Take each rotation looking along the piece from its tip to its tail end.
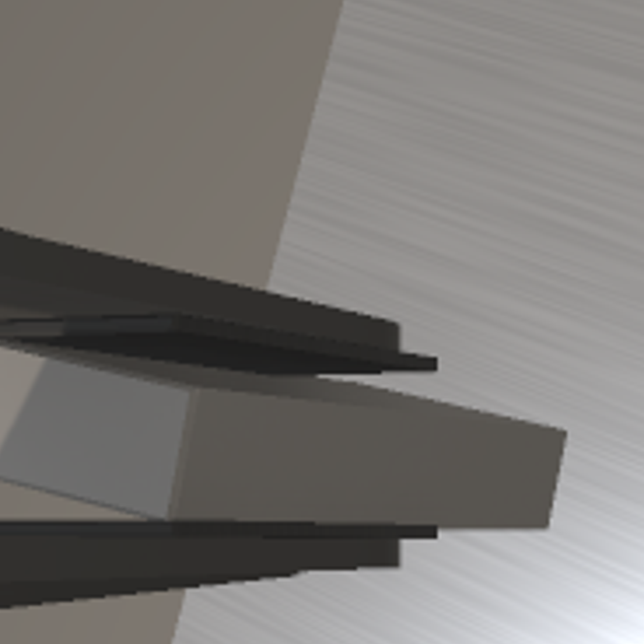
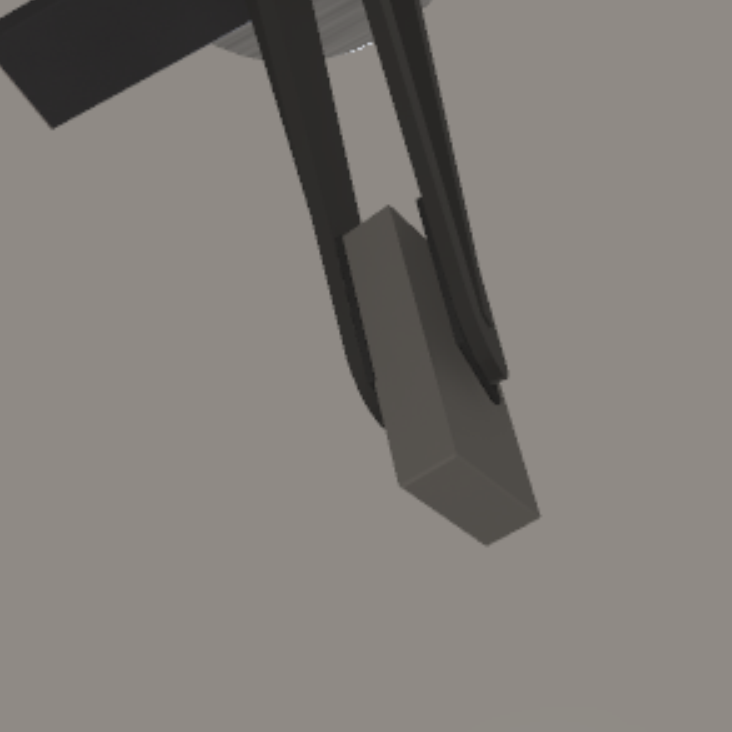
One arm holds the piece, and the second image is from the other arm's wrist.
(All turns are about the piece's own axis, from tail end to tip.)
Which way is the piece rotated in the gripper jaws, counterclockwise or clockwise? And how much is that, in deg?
counterclockwise, 13°

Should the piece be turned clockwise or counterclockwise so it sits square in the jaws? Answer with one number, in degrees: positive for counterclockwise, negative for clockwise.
-13
